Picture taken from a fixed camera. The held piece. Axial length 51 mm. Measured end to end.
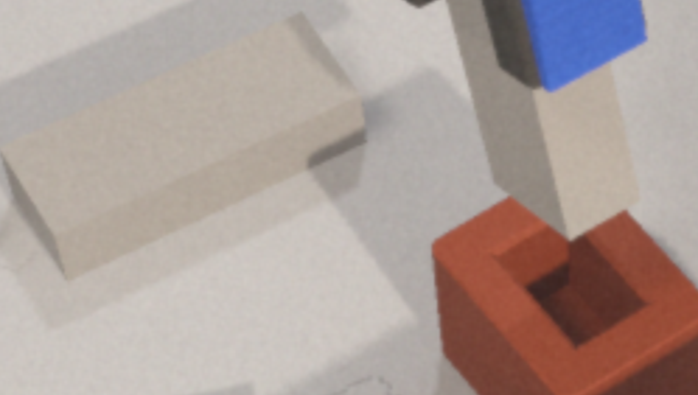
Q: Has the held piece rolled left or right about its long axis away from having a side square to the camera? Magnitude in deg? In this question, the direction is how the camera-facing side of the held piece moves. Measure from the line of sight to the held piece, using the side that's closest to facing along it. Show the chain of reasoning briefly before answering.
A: Across its leading end, its midline runs from [531, 211] to [602, 172]
Square to the camera, that would run from [524, 202] to [609, 181]
So it's rolled about 26° right
Answer: 26° right
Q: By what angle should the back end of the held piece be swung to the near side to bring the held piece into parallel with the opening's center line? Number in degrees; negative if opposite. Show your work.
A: Leading end at [567, 191]
10 mm back along its center line: [552, 131]
If it were straight, that would be at [565, 146]
The difference has a component of 18.8 px to the far side
At about 6.08 px/mm, that's 18.8 / 6.08 = 3.1 mm
Its back end leans asin(3.1 / 10) = 18° that way, so its leading end points to the near side
Answer: 18
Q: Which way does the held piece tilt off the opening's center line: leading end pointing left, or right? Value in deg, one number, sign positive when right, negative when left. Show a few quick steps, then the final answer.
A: Leading end at [567, 191]
10 mm back along its center line: [552, 131]
If it were straight, that would be at [565, 146]
The difference has a component of 12.6 px left
At about 7.58 px/mm, that's 12.6 / 7.58 = 1.7 mm
Its back end leans asin(1.7 / 10) = 10° that way, so its leading end points right
Answer: 10
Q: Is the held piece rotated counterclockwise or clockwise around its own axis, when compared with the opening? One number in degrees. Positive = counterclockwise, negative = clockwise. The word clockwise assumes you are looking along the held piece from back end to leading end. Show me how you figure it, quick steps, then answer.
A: Across its leading end, its midline runs from [531, 211] to [602, 172]
Matched to the opening, that would run from [531, 211] to [602, 172]
So it's rolled about 0°
Answer: 0
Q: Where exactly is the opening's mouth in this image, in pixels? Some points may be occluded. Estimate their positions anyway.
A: [571, 276]
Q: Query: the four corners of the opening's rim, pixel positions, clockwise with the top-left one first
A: [496, 252], [566, 210], [646, 300], [576, 343]
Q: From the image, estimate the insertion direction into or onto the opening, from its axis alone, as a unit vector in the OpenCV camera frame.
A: [-0.04, 0.48, 0.87]
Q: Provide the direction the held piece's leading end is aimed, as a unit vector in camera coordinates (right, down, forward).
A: [0.15, 0.72, 0.68]
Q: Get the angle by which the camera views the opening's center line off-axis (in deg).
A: 35
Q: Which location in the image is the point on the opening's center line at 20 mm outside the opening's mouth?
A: [568, 191]
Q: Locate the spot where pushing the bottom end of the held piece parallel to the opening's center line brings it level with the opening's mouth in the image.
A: [570, 277]
